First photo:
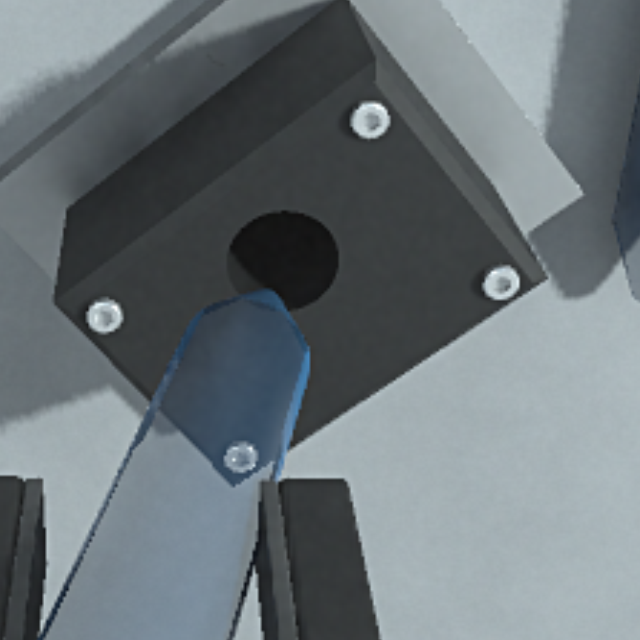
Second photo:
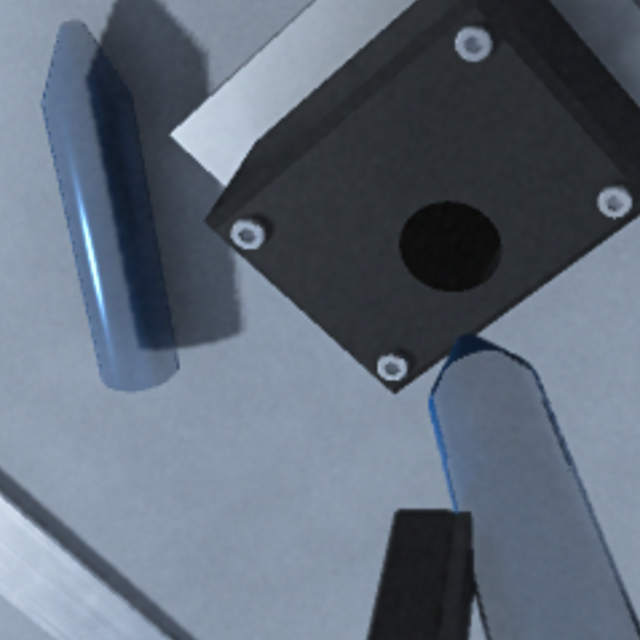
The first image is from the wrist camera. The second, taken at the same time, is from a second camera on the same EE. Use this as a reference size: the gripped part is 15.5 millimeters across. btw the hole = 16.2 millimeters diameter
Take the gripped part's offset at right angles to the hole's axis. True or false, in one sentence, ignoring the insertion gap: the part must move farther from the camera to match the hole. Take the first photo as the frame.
True, it must move farther from the camera.

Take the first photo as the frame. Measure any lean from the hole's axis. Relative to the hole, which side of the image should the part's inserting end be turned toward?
Left

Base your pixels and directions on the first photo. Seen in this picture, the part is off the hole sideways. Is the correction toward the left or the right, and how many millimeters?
Toward the right, 3.2 mm

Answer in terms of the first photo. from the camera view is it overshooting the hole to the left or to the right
to the left

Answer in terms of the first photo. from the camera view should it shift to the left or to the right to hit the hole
to the right

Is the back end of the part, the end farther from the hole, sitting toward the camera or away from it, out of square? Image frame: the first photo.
Toward the camera

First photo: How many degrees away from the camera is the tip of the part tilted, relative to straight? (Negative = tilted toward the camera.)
3°
